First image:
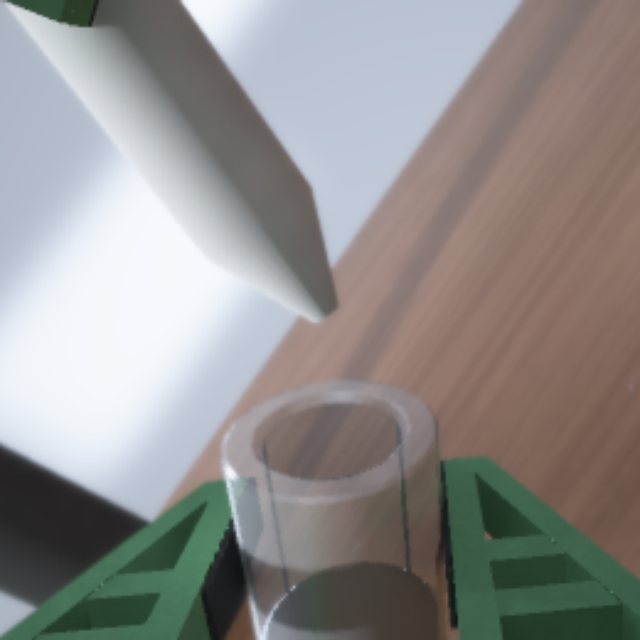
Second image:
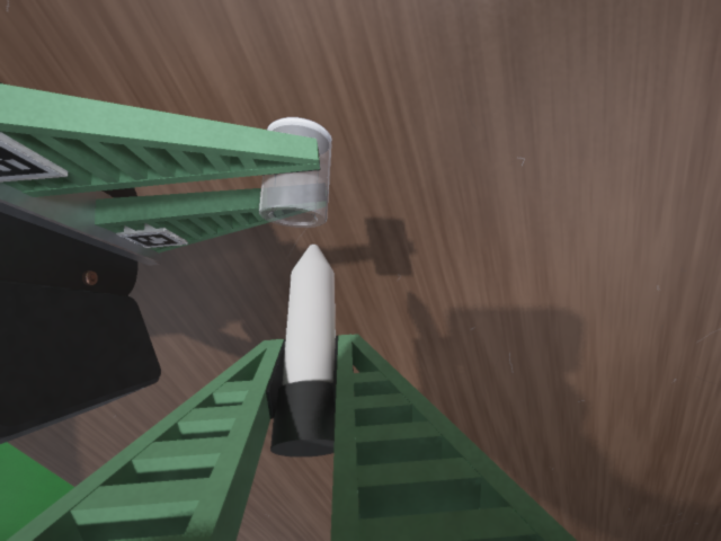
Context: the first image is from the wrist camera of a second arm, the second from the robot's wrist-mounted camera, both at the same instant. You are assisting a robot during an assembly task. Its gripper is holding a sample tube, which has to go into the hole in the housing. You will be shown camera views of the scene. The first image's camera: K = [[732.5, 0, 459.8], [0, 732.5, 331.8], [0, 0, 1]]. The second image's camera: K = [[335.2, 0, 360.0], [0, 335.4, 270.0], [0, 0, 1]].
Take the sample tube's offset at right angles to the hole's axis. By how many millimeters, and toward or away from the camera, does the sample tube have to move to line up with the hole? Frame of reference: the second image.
1.3 mm away from the camera.
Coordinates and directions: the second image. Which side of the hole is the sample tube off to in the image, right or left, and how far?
Right, 6.4 mm
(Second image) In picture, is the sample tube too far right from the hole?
Yes
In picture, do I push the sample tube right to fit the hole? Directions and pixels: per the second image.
No
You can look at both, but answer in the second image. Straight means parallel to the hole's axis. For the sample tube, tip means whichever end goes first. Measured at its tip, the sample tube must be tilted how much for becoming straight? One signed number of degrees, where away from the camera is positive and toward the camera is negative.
-31°
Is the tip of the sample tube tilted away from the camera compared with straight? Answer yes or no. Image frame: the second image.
yes
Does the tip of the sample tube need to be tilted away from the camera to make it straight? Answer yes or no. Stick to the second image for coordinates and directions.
no
